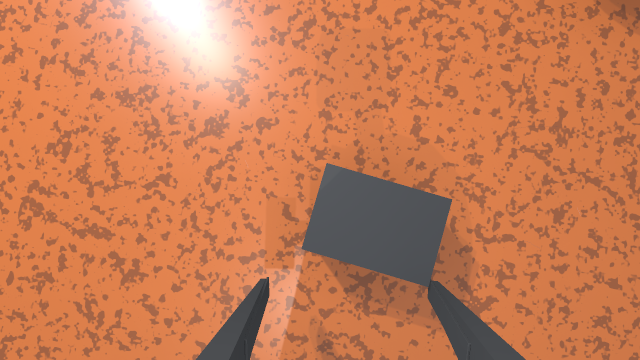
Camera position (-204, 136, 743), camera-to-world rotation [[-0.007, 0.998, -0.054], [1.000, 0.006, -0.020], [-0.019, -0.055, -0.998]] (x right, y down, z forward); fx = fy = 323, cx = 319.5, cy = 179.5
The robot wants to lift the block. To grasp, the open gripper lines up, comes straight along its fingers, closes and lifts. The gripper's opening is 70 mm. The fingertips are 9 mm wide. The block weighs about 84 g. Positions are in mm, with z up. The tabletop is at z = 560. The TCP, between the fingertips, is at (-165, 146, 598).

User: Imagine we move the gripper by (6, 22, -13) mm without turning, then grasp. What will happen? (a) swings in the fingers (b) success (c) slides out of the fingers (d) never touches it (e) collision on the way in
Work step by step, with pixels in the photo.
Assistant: Open fingertips: (320, 291) and (466, 293)
Their height above the table: 25 mm
Way in: clear.
Between the pads: nothing. They close 3 mm to the side of it.
Answer: d

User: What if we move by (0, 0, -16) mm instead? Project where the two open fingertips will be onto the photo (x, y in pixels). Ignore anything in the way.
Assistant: (275, 277) and (417, 279)

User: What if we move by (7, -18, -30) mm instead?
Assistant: (245, 283) and (376, 285)
